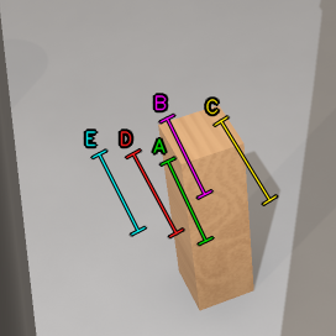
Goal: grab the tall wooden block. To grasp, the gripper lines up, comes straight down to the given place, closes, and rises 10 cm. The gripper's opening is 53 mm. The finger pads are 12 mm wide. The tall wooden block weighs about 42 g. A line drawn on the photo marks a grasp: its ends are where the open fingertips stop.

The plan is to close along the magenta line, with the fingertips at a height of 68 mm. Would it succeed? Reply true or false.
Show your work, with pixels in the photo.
Open fingertips: [167, 118] and [204, 194]
Way in: a finger hits the tall wooden block at [220, 152].
Answer: false
